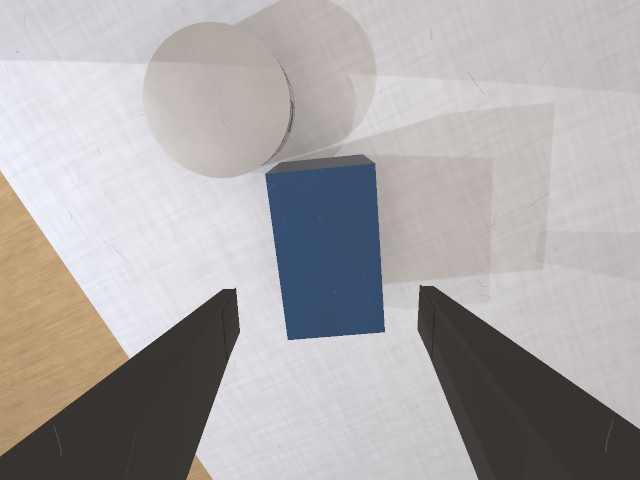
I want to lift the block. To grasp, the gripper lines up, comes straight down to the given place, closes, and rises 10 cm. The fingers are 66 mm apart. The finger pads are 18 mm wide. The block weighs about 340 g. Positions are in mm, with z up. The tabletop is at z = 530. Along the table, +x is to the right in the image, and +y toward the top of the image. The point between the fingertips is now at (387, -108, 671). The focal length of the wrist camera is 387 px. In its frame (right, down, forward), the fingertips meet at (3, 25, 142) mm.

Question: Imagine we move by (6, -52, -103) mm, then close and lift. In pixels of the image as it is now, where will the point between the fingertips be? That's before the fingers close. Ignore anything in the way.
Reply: (335, 310)

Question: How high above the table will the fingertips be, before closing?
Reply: 38 mm

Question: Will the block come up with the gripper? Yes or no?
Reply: Yes
